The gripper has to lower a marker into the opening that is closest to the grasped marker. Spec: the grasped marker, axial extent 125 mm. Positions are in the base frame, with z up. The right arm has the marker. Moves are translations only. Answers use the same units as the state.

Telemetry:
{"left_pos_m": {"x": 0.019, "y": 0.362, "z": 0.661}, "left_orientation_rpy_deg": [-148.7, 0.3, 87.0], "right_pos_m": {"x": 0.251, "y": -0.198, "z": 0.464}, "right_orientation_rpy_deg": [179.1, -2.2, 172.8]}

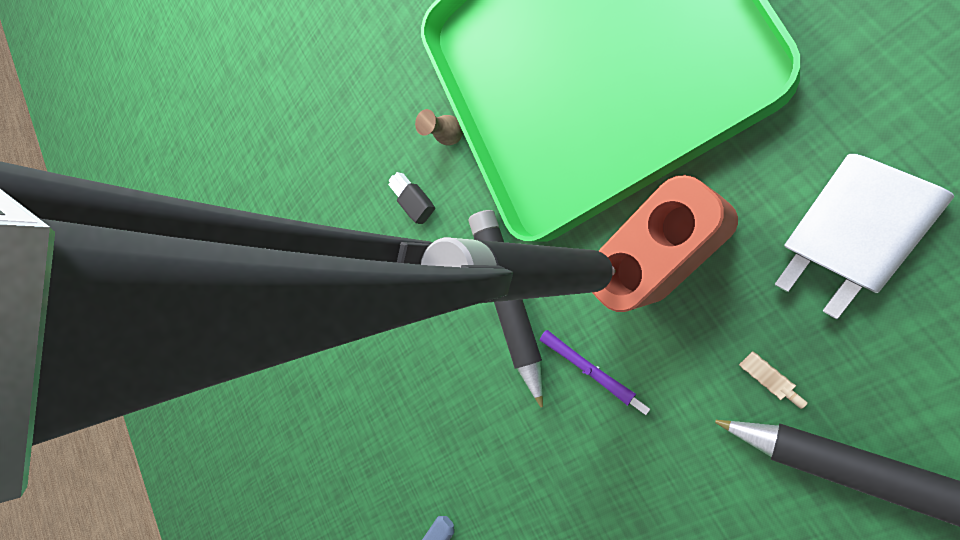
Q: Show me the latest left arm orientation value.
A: [-148.7, 0.3, 87.0]
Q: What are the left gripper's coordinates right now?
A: {"x": 0.019, "y": 0.362, "z": 0.661}
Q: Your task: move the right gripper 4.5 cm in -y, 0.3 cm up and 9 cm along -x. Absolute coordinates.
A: {"x": 0.161, "y": -0.243, "z": 0.467}
